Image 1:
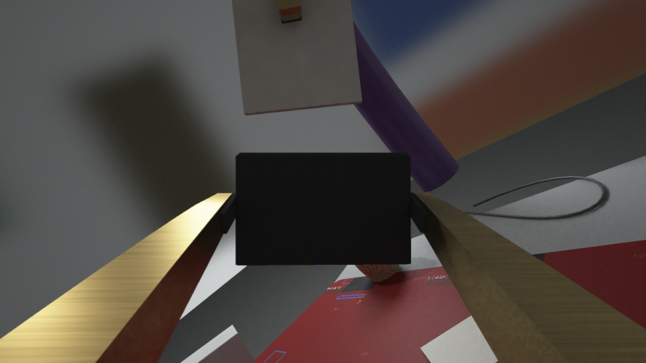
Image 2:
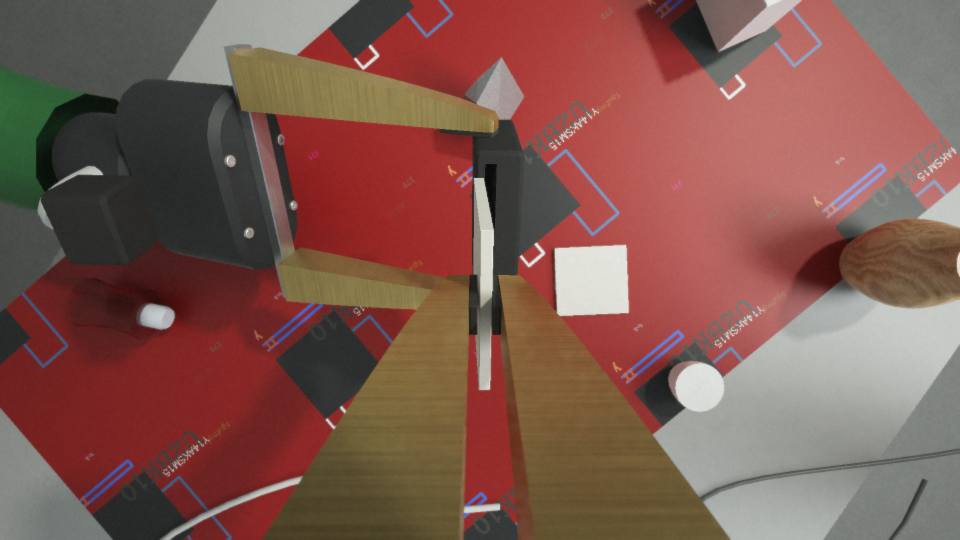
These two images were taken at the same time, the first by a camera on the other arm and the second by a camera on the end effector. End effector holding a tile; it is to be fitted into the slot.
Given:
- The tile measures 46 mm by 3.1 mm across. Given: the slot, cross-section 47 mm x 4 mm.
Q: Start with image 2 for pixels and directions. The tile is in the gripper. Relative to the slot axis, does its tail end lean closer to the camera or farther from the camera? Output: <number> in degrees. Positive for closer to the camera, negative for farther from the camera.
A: 6
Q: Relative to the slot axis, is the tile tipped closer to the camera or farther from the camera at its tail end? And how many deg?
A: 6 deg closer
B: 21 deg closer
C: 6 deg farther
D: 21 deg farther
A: A
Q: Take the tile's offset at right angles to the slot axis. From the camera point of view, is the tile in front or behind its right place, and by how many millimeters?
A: In front, 1 mm
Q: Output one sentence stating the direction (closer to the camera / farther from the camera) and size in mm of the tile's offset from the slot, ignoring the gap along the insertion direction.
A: The tile is 1 mm closer to the camera.
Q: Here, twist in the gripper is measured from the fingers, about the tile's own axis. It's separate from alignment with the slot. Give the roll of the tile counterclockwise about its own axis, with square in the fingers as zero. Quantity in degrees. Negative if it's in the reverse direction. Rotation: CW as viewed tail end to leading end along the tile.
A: 0
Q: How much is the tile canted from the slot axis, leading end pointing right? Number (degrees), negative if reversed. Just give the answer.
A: -1
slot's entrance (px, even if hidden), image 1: (306, 153)
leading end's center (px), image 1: (303, 108)
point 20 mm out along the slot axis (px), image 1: (306, 104)
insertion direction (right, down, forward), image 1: [0.00, 1.00, -0.01]
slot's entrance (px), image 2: (489, 225)
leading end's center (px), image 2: (478, 244)
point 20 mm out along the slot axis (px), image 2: (492, 251)
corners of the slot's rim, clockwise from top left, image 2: (485, 163), (496, 163), (493, 278), (483, 278)
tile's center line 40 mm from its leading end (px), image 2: (483, 300)
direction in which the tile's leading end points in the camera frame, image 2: [-0.05, -0.43, 0.90]
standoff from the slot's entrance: 17 mm
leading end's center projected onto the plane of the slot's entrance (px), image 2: (477, 222)
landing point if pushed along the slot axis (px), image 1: (303, 152)
